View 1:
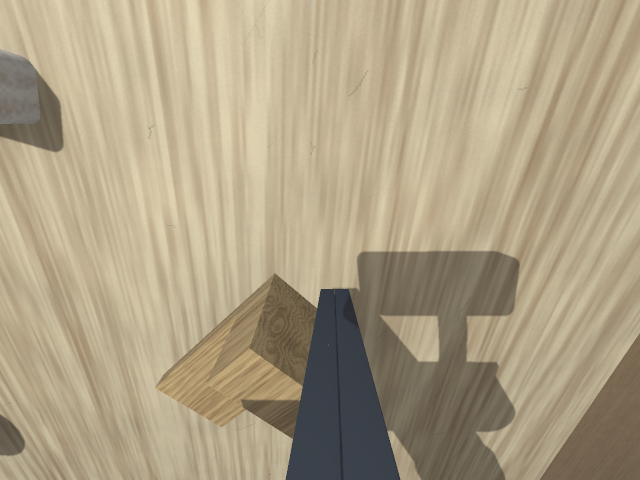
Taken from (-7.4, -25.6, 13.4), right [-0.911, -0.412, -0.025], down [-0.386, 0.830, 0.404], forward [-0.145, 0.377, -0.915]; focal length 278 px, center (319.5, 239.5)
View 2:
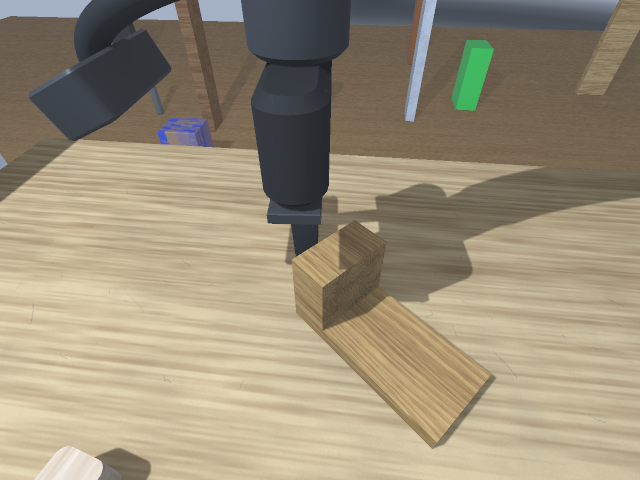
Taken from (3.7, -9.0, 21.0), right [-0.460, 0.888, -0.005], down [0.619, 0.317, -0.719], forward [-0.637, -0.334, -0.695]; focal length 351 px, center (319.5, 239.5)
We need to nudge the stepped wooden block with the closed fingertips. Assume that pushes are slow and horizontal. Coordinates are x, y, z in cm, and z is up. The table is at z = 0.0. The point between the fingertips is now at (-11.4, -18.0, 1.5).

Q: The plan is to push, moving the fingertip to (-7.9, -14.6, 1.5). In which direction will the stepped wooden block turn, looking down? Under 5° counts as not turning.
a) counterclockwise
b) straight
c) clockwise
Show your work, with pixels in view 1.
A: The push goes from (334, 299) to (250, 323).
In view 1, it goes mostly left.
The center of mass is at (263, 358). Projected to the push's height, it's at (264, 353).
The push's line passes above the center of mass.
Pushing left, above the center of mass, turns it counterclockwise.
Answer: a
